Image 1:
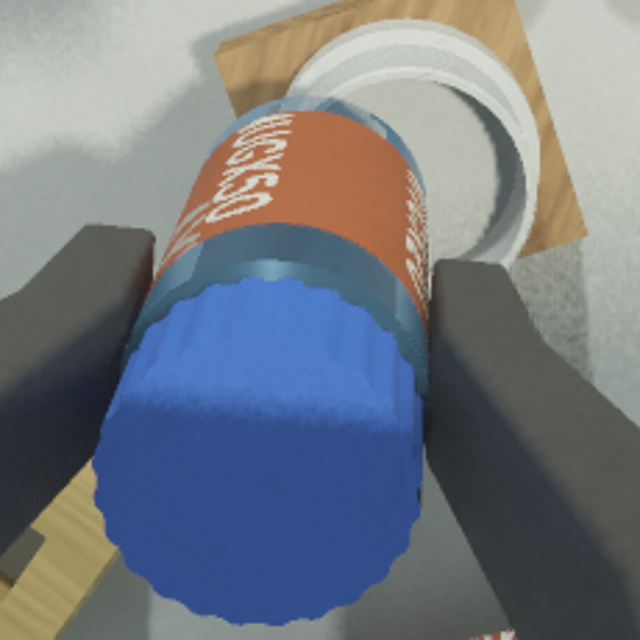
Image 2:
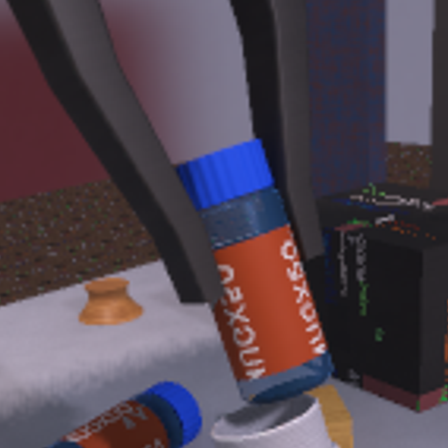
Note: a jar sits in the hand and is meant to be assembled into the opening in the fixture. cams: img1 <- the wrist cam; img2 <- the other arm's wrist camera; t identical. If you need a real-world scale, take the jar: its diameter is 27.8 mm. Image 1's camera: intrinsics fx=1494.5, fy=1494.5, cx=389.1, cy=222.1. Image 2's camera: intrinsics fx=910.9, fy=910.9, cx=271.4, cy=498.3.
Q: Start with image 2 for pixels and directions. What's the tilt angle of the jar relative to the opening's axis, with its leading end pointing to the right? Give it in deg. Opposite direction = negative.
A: 1.2

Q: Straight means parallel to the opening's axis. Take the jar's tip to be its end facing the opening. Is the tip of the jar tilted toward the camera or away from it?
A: toward

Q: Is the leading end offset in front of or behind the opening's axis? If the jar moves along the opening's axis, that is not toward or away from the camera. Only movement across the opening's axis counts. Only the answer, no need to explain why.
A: behind

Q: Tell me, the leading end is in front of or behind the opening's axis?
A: behind
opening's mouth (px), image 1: [407, 195]
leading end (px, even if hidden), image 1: [312, 201]
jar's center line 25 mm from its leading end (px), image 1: [296, 282]
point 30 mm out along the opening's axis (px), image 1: [412, 274]
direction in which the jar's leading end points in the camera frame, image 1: [0.02, -0.36, 0.93]
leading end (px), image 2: [289, 389]
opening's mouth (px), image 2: [263, 415]
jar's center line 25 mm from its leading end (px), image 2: [262, 306]
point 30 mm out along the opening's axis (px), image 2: [231, 314]
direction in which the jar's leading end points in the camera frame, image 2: [0.31, 0.90, 0.31]
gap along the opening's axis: 3.1 mm
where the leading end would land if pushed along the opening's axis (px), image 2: [292, 399]
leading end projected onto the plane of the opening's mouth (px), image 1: [313, 194]

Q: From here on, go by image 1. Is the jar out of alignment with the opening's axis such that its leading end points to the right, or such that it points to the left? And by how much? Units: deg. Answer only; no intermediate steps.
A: 1.2° right
